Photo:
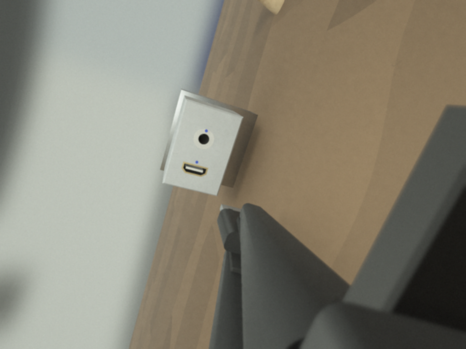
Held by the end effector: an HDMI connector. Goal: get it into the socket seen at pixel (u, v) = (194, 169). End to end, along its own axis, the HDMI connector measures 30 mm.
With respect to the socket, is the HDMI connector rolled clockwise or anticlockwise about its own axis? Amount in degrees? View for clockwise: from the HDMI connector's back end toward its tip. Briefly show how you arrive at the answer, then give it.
Across its tip, its midline runs from (219, 207) to (246, 214)
Matched to the socket, that would run from (219, 208) to (246, 214)
So it's rolled about 1° clockwise
=> Clockwise, 1°

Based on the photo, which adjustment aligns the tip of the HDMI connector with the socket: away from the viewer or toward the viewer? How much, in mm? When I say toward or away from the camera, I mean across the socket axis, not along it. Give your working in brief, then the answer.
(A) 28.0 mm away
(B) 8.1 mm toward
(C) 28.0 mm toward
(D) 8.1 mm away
Tip at (233, 211), socket at (194, 169)
Gap along the axis ≈ 55.1 mm
Pushed straight in, it lands at (218, 174)
Its miss has a component of 11.7 px away from the viewer
Scale that way ≈ 1.45 px/mm
Offset = 11.7 / 1.45 = 8.1 mm
=> B

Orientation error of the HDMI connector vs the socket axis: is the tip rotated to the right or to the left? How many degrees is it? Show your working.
Tip at (233, 211)
10 mm back along its center line: (237, 220)
If it were straight, that would be at (237, 220)
The difference has a component of 0.1 px to the left
At about 2.22 px/mm, that's 0.1 / 2.22 = 0.0 mm
Its back end leans asin(0.0 / 10) = 0° that way
=> 0°
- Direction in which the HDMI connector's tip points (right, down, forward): [-0.18, -0.31, 0.93]
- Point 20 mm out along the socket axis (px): (196, 180)
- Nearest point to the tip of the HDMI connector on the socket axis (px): (201, 205)
